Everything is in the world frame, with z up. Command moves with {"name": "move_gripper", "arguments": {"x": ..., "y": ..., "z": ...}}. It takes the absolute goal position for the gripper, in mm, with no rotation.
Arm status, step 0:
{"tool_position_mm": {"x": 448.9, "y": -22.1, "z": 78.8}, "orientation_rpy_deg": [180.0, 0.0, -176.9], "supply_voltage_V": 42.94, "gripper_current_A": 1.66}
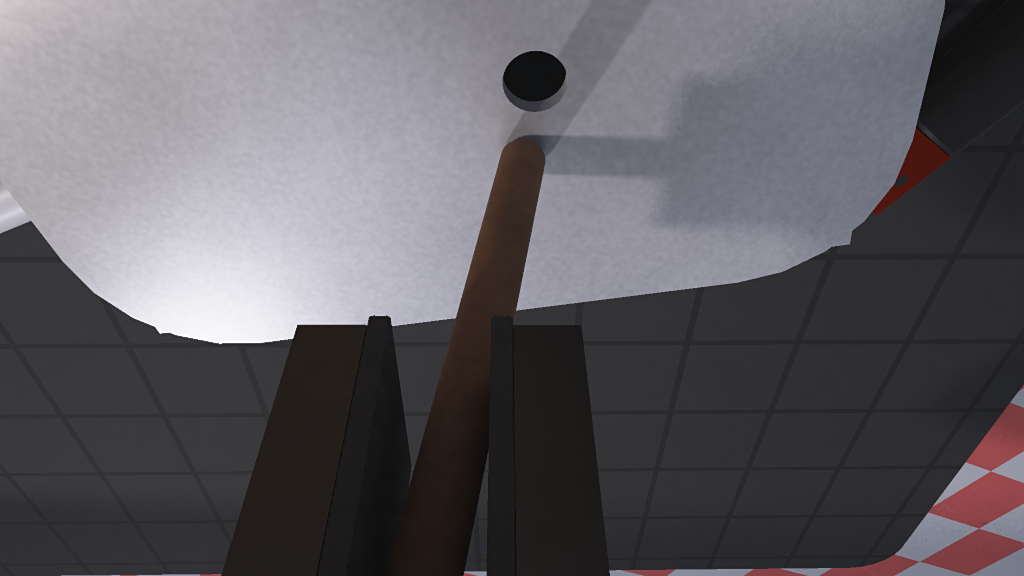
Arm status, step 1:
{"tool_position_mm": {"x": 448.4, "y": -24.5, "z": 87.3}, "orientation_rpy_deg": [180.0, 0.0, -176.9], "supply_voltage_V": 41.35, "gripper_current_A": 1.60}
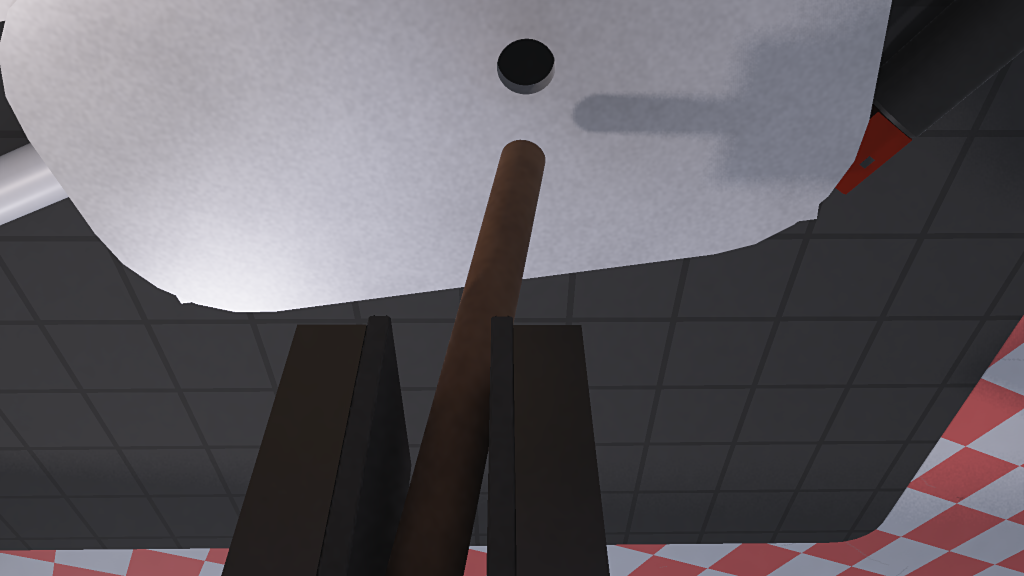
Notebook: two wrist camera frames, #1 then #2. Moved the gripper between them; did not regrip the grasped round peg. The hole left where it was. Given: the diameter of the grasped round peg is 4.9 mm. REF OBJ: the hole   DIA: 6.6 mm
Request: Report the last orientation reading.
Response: [180.0, 0.0, -176.9]

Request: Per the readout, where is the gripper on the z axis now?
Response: 87.3

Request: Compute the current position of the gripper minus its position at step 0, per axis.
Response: {"x": -0.5, "y": -2.4, "z": 8.5}
